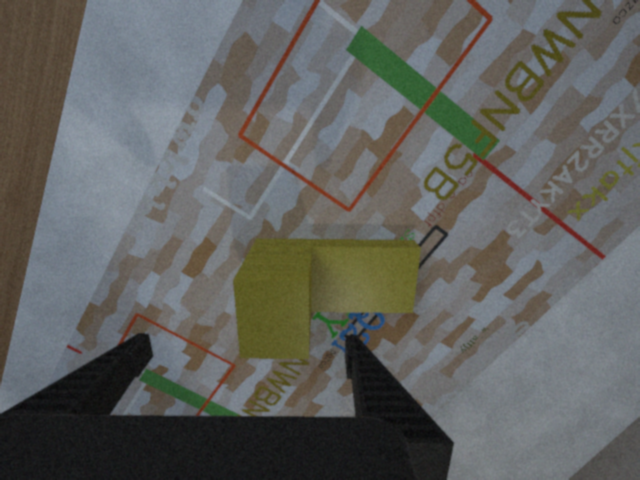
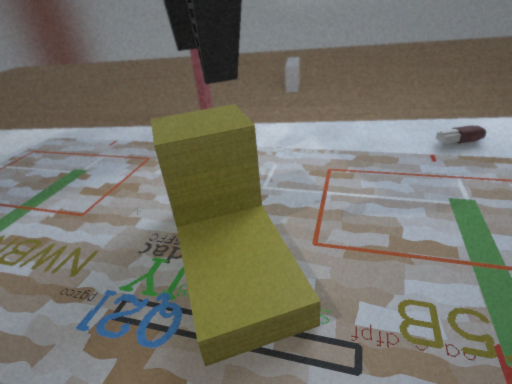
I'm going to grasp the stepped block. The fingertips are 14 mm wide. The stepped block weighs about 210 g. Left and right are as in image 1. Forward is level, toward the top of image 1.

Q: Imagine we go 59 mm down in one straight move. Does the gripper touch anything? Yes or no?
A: No
